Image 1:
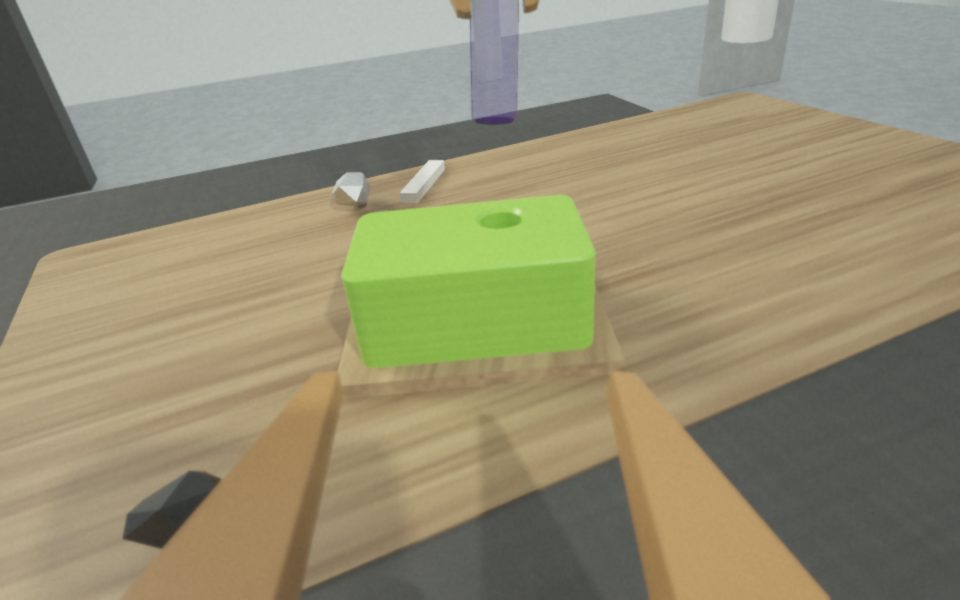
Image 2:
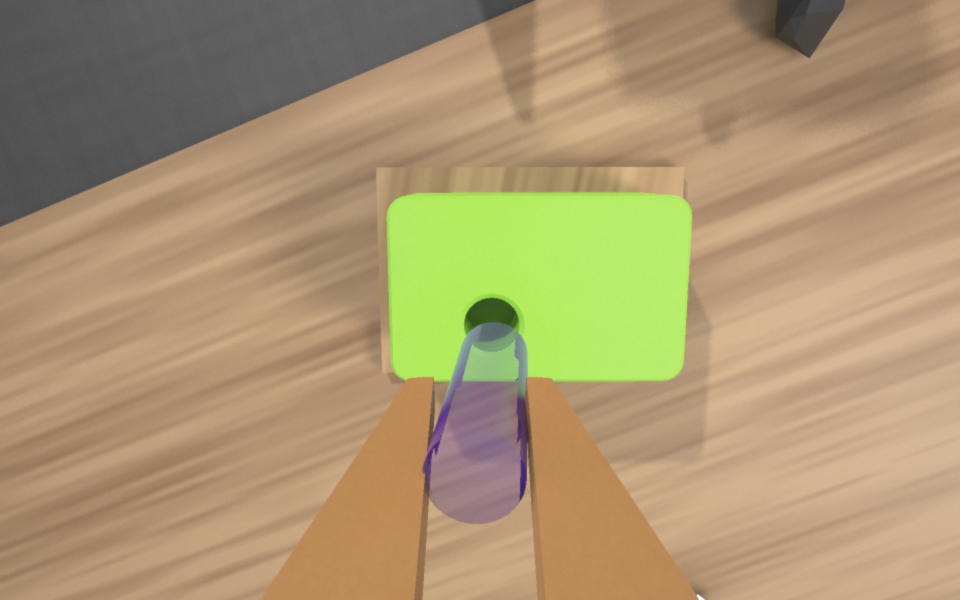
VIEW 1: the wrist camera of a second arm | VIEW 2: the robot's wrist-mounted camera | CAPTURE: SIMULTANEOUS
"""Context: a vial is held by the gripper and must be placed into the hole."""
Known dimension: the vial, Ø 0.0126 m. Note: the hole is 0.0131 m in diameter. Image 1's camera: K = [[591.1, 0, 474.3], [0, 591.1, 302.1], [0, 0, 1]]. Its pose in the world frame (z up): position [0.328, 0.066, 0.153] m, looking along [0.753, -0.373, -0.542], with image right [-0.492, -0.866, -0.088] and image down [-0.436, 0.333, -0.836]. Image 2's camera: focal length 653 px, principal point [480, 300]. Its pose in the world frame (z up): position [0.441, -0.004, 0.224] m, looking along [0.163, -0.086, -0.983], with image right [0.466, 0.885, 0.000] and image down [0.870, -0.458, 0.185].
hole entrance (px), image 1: [500, 217]

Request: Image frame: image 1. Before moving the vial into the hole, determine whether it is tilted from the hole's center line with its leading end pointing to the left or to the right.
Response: left

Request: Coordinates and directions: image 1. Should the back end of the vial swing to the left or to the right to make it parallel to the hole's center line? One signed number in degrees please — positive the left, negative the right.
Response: 4
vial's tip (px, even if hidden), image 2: [494, 352]
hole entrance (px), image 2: [491, 326]
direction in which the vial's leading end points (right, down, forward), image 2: [0.07, -0.25, 0.96]

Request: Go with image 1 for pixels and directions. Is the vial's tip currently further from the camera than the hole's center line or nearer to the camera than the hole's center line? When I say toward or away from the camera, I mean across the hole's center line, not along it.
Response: nearer

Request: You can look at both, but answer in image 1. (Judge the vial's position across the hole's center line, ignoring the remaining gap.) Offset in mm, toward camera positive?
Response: 1.8 mm

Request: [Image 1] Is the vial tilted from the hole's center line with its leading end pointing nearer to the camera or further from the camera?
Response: nearer

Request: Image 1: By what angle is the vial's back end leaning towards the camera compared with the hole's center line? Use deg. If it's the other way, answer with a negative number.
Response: -4
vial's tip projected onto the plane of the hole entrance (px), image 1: [501, 220]
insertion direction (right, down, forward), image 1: [0.09, 0.84, 0.54]
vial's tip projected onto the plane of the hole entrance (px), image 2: [491, 318]
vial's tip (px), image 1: [494, 120]
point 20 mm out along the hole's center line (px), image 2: [493, 348]
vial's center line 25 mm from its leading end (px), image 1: [494, 20]
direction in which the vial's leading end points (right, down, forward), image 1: [0.02, 0.88, 0.48]
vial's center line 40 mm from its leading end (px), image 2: [477, 456]
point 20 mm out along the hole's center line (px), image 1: [496, 153]
